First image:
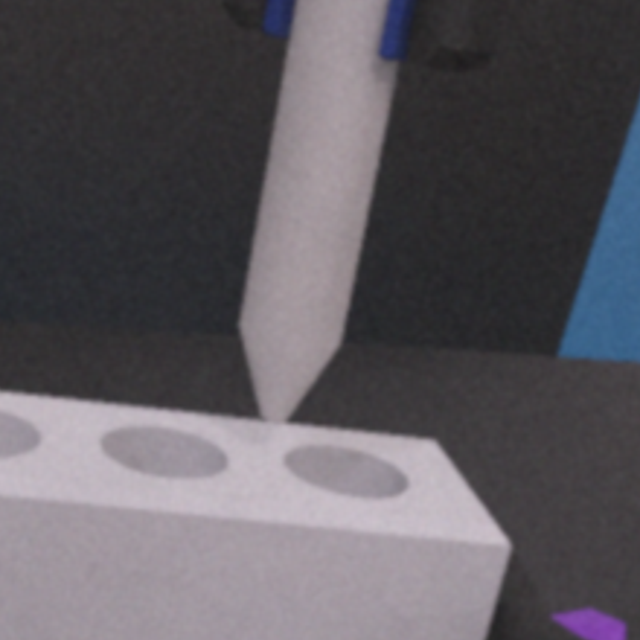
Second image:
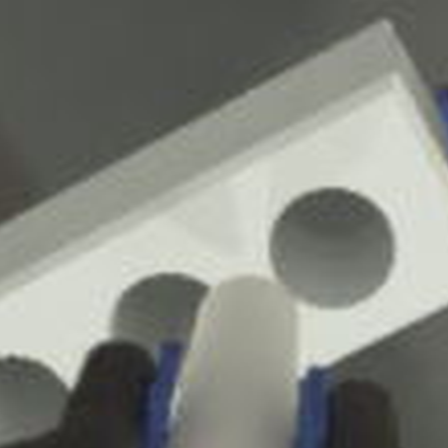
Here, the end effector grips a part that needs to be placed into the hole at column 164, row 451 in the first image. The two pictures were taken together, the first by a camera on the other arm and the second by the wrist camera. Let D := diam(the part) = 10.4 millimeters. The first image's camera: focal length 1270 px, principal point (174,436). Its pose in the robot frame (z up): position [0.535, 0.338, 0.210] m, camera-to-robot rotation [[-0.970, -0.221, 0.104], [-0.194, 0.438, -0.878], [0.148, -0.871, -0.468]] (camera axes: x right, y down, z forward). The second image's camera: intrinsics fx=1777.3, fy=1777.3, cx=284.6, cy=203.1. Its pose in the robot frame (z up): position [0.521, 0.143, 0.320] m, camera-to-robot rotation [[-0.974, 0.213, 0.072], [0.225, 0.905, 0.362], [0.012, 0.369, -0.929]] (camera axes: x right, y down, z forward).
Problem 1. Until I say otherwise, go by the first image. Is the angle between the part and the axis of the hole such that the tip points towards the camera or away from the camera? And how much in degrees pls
0 deg

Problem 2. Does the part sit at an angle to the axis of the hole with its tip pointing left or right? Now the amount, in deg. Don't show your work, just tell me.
0 deg

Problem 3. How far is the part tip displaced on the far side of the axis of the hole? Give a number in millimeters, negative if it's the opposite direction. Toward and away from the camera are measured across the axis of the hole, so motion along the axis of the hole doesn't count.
+3.0

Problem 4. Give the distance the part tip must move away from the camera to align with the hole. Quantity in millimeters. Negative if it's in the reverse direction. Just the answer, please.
-3.0

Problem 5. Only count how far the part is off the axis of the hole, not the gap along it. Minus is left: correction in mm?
-10.6 mm
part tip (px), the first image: (273,417)
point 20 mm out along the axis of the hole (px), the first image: (195,267)
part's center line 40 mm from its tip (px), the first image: (349,23)
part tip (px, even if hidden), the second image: (254,294)
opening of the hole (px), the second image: (170,332)
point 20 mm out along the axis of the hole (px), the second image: (152,403)
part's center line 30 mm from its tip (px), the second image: (237,403)
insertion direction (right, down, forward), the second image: [0.03, -0.27, 0.96]
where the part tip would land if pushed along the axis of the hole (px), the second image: (256,279)
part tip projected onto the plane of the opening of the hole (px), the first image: (265,459)
